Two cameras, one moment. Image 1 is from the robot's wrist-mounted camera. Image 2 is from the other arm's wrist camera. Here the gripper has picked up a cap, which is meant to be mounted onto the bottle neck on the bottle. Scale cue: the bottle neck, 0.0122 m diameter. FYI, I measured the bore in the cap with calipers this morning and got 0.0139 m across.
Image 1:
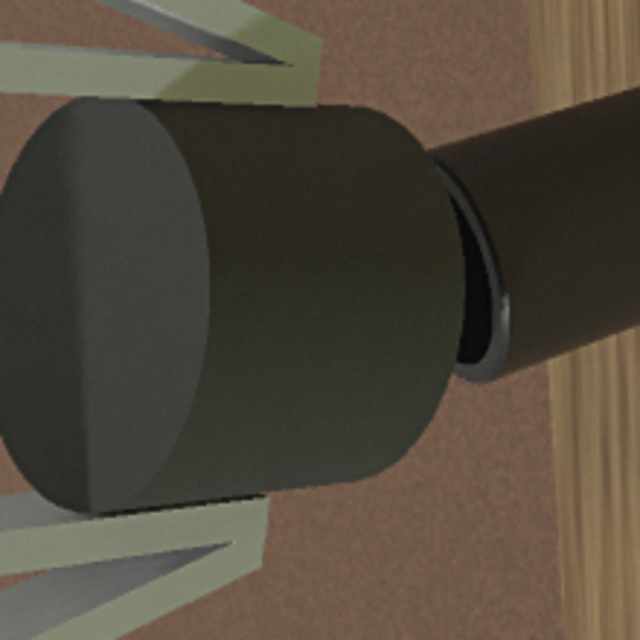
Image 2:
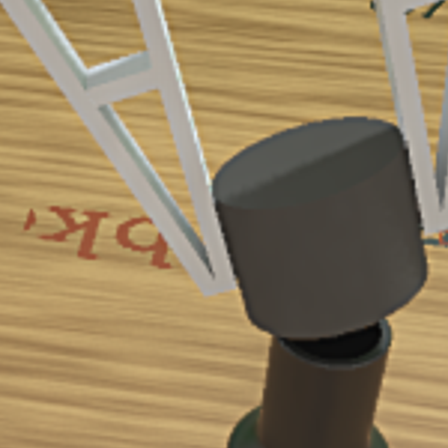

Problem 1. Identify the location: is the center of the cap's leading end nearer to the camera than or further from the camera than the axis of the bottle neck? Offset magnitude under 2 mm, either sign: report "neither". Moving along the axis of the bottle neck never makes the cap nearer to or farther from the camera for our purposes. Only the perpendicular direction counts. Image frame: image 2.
neither
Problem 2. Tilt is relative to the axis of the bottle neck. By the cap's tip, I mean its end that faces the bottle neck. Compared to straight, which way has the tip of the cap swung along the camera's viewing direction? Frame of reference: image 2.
Toward the camera
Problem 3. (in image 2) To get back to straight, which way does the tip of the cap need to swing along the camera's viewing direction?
Away from the camera
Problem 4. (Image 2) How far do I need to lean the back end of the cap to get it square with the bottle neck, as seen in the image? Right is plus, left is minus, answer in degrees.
21°
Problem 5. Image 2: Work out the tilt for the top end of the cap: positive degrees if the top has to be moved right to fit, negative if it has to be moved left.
+21°
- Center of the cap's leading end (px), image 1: (345, 291)
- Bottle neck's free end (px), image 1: (443, 270)
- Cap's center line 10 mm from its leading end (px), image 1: (166, 297)
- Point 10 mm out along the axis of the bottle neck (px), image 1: (255, 334)
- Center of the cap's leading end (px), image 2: (336, 290)
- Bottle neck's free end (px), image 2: (332, 327)
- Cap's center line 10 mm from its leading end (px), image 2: (314, 199)
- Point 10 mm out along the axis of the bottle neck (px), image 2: (347, 247)
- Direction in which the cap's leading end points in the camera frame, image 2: [0.31, 0.77, 0.56]
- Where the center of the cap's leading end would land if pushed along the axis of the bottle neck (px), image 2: (328, 330)
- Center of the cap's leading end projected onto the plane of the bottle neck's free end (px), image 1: (438, 260)
